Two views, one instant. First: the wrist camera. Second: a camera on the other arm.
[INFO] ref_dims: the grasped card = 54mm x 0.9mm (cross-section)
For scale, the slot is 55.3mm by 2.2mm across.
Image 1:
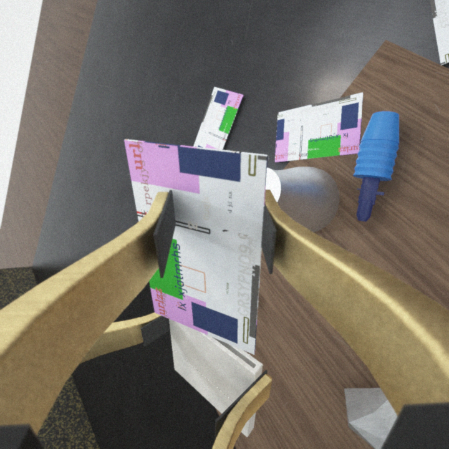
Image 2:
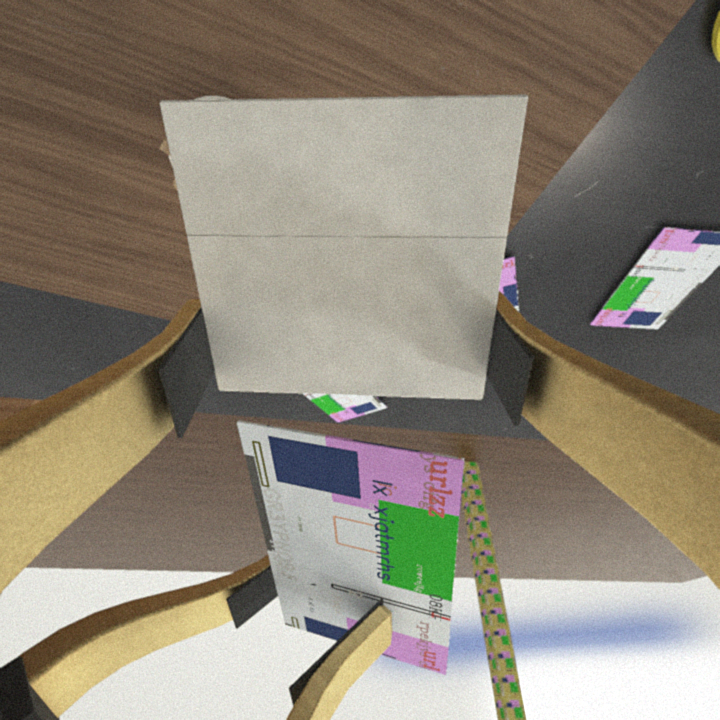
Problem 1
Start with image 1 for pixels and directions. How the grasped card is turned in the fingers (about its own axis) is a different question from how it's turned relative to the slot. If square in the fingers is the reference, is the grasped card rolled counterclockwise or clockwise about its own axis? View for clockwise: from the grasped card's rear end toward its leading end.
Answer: Clockwise
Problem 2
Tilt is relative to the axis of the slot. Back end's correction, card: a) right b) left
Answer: a
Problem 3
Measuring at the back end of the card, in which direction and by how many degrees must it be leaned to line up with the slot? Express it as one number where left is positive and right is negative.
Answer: -1.6°
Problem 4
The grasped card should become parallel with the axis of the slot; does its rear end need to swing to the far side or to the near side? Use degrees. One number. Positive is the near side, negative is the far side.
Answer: 1.6
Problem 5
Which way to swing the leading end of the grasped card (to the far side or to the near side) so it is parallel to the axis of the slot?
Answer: Far side
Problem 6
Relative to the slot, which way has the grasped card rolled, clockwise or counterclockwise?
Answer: Counterclockwise
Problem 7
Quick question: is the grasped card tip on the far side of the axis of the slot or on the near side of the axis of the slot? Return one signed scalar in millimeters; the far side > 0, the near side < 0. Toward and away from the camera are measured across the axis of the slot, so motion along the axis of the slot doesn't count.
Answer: -6.2
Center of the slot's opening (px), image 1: (210, 332)
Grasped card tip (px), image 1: (200, 331)
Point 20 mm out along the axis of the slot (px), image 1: (210, 303)
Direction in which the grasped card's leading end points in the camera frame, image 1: [0.01, 0.88, 0.47]
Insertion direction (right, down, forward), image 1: [-0.02, 0.87, 0.50]
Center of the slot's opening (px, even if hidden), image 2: (349, 388)
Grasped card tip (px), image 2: (341, 438)
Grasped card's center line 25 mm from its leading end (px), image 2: (349, 515)
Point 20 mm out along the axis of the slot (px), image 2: (351, 454)
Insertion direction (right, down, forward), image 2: [-0.01, -0.87, -0.50]
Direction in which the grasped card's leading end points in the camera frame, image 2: [-0.05, -0.87, -0.49]
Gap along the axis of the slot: 8.6 mm
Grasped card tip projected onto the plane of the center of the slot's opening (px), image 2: (340, 407)
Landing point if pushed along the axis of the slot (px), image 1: (201, 343)
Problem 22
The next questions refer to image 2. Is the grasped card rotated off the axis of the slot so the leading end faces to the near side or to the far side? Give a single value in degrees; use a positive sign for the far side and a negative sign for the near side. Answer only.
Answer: 0.3
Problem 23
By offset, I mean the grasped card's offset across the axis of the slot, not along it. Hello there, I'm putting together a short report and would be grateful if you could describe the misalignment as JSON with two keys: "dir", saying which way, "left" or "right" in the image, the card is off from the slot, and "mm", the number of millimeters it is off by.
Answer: {"dir": "left", "mm": 2.0}
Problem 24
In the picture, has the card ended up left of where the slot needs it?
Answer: Yes
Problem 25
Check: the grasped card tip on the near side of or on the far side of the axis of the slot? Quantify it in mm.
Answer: Near side, 7.4 mm
